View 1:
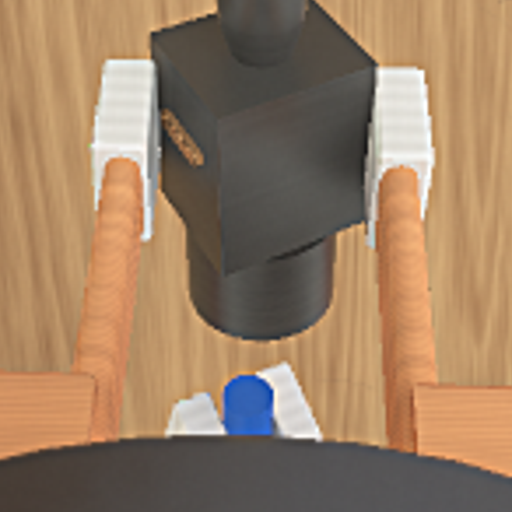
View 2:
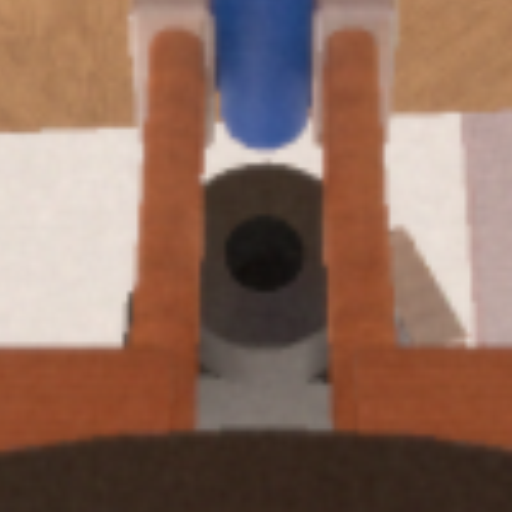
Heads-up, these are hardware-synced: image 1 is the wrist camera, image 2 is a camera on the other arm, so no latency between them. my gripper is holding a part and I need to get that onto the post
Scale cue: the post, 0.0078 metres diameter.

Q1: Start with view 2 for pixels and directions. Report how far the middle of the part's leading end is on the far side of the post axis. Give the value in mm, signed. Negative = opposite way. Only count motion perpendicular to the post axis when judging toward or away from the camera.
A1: -2.3

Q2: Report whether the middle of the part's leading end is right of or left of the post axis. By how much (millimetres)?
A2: left, 0.5 mm

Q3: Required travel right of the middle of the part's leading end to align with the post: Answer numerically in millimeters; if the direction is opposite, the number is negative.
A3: +0.5

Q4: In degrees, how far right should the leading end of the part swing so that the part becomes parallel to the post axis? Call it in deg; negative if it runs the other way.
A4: +0.2

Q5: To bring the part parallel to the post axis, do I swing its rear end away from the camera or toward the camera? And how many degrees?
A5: toward, 2.7 degrees

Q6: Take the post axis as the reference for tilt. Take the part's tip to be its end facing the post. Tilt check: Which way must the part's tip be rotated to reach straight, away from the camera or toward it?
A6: The tip must be rotated 2.7° away from the camera.
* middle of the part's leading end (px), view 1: [261, 286]
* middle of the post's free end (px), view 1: [248, 395]
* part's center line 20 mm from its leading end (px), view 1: [261, 177]
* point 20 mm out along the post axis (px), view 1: [250, 312]
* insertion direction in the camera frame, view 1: [-0.03, 0.70, 0.71]
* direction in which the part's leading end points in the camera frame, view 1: [0.00, 0.73, 0.68]
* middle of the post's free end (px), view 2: [265, 110]
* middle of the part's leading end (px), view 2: [264, 253]
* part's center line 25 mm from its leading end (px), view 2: [267, 325]
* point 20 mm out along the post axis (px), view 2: [267, 200]
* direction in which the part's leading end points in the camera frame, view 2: [-0.02, -0.42, -0.91]
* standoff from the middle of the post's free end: 27.9 mm
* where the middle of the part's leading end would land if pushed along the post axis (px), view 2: [260, 134]
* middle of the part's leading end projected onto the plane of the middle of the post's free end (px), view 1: [257, 405]
